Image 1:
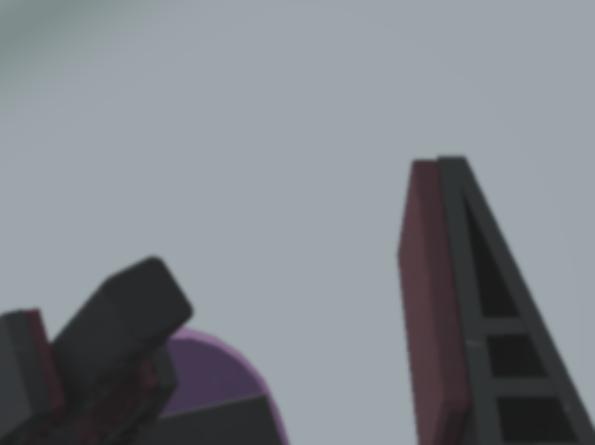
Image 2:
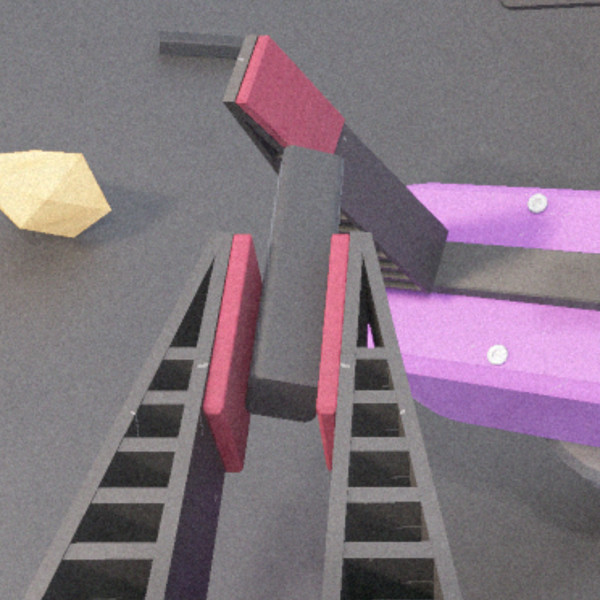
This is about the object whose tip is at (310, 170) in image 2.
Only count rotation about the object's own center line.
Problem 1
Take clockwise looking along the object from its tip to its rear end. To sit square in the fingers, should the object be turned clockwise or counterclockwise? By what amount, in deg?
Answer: 17° clockwise
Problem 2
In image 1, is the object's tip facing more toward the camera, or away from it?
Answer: Toward
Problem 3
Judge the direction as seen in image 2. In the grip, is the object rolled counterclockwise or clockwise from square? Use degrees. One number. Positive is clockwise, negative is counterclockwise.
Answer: 17
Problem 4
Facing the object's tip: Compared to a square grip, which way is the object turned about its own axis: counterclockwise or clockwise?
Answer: Counterclockwise
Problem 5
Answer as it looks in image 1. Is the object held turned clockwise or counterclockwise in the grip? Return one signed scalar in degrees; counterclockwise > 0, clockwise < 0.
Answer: 17
